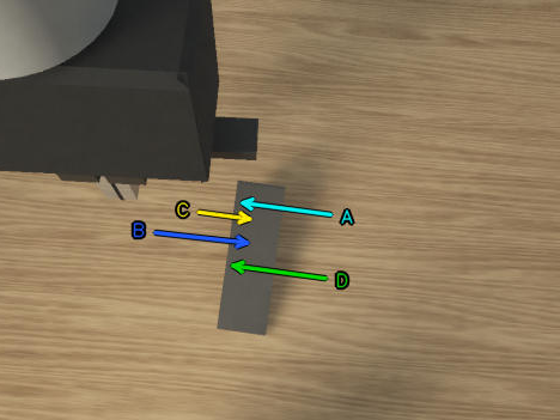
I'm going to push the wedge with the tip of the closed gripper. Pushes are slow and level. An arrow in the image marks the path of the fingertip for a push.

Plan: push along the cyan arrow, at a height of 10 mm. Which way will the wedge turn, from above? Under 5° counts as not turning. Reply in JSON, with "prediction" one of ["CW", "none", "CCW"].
{"prediction": "CCW"}
